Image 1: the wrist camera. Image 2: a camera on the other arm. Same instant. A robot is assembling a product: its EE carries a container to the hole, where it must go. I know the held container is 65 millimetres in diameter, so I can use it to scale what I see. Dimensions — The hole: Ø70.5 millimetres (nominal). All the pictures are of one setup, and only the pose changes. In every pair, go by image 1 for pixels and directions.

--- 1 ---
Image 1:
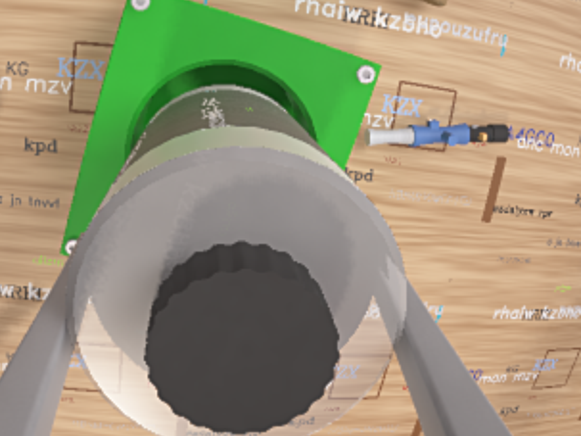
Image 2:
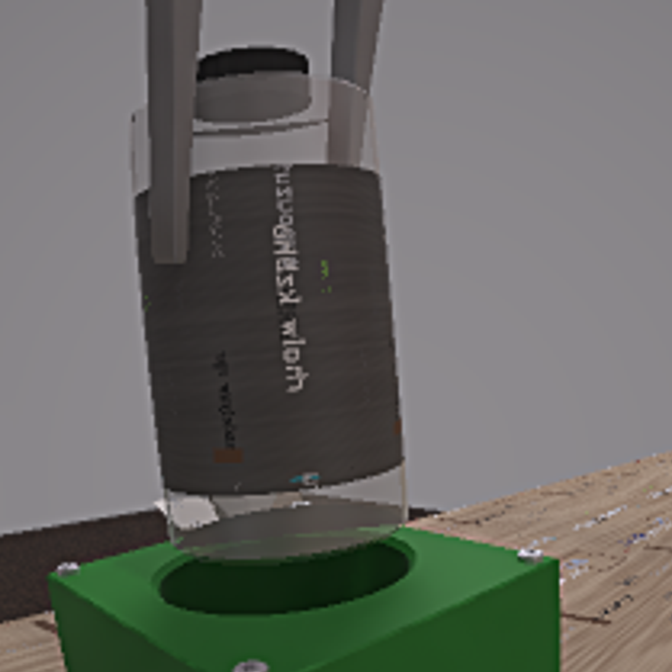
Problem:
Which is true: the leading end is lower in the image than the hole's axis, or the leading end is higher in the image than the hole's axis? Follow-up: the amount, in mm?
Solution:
3.7 mm lower
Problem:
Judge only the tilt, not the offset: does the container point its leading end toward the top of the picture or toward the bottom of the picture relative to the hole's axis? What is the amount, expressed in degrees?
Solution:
0.8 degrees down
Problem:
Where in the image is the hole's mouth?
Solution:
[221, 156]
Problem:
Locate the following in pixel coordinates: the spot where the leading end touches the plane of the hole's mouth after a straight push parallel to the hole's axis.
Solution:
[221, 166]

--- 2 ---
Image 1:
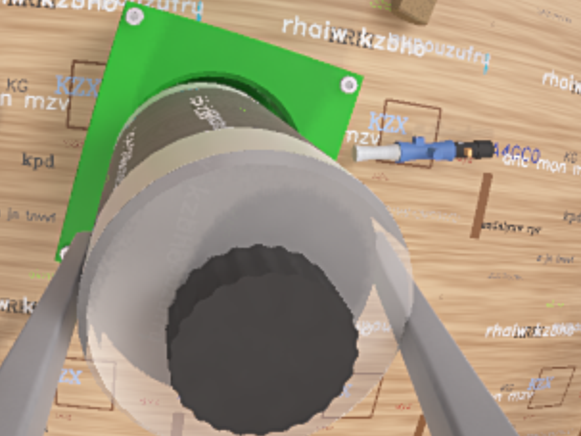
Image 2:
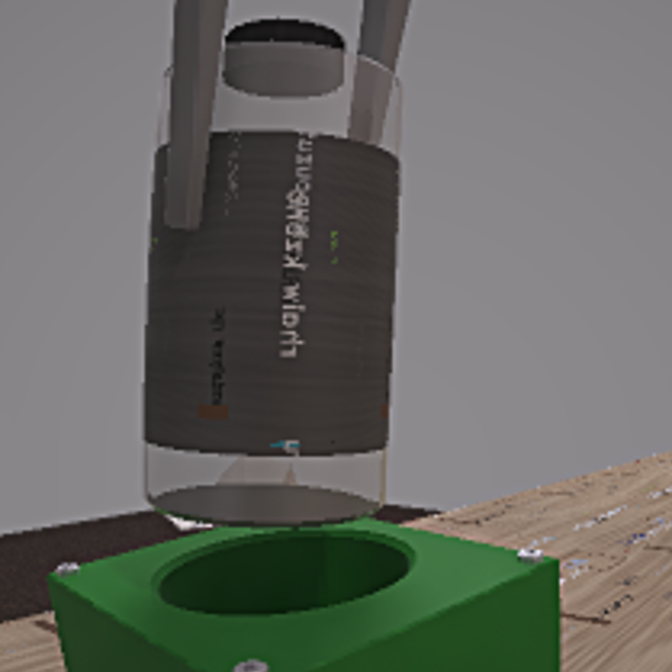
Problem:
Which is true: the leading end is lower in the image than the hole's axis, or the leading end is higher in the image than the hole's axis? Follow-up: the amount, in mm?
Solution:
1.0 mm higher
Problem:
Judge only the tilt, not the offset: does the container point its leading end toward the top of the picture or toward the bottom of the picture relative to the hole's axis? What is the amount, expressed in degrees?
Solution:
4.6 degrees up
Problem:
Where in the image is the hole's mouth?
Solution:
[211, 165]
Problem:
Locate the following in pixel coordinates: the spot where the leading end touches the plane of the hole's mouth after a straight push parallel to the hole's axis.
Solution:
[201, 162]

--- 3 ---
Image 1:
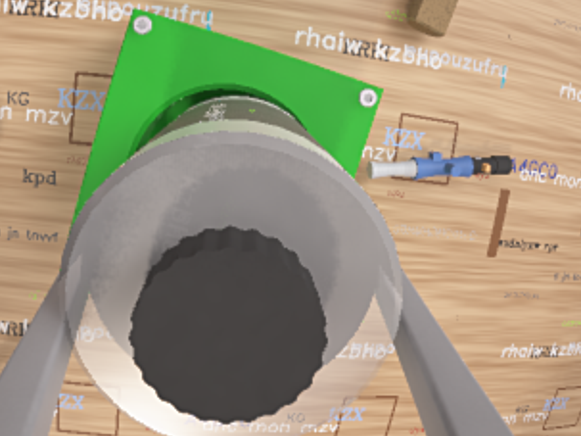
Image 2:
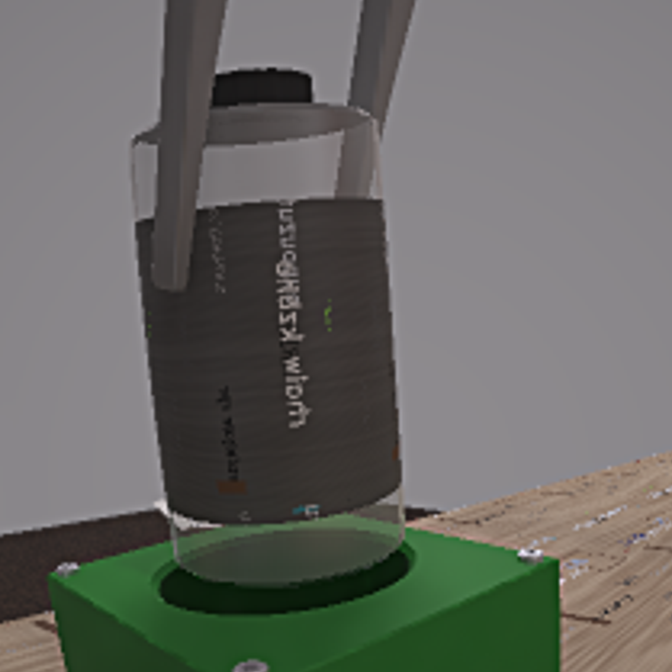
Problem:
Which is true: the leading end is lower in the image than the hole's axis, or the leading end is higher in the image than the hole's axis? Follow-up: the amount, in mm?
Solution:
0.2 mm higher
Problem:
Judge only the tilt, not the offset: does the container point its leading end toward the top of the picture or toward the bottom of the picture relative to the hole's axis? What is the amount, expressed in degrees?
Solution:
2.2 degrees up
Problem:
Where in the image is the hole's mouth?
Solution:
[223, 182]
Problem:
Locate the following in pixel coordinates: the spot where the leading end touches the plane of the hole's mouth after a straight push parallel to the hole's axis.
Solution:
[234, 182]
